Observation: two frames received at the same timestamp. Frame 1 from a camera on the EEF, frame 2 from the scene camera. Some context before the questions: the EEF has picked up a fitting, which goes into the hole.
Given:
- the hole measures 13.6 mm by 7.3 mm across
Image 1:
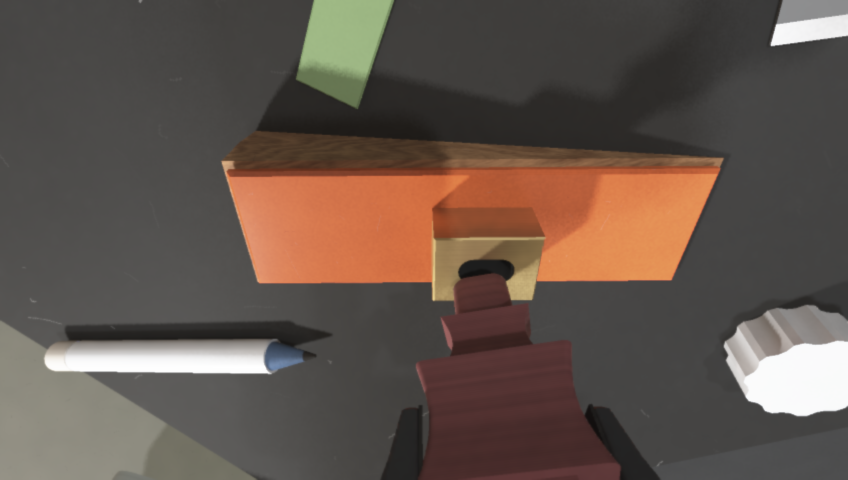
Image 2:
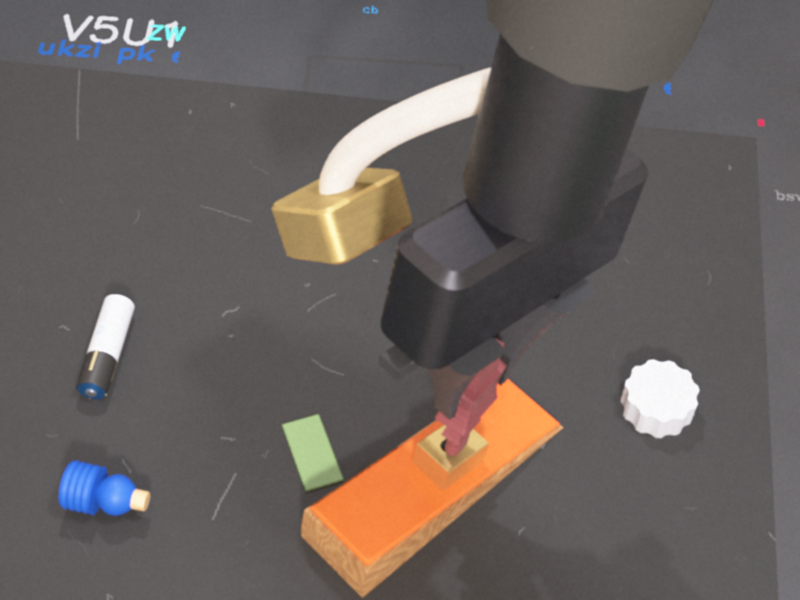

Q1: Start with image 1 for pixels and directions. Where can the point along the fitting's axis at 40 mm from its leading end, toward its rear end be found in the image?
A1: [508, 448]

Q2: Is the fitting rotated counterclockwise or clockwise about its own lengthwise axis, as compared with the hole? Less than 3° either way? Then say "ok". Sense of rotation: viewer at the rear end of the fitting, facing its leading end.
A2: counterclockwise

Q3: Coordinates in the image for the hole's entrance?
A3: [486, 271]

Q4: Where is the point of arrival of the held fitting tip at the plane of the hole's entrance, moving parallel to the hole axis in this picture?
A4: [478, 280]

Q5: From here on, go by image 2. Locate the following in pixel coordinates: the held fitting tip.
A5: [456, 446]

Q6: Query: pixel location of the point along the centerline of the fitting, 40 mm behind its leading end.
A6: [472, 385]

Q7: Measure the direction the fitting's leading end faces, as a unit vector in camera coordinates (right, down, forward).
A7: [-0.14, 0.68, 0.72]

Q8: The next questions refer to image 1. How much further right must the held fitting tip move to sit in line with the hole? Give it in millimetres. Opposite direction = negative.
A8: 2

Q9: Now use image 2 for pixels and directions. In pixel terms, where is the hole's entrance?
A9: [453, 442]

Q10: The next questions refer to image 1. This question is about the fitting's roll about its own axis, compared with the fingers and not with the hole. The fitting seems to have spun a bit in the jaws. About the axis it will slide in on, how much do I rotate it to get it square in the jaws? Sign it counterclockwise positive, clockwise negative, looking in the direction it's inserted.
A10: -12°

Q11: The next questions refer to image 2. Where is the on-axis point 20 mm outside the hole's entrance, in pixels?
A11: [462, 414]

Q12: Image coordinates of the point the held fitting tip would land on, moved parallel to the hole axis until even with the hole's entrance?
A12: [455, 448]

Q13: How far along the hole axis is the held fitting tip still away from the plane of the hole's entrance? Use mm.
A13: 2 mm

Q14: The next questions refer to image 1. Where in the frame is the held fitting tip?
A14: [479, 285]

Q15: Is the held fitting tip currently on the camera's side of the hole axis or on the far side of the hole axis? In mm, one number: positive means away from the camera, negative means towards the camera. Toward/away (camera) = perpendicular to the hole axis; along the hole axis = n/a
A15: 2

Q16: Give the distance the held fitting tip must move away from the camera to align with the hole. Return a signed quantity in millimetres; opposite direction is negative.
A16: -2

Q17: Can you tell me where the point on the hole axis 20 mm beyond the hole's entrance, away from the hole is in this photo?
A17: [499, 334]

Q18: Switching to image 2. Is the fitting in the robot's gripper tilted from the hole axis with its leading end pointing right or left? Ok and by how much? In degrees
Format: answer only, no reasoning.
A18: right, 1°
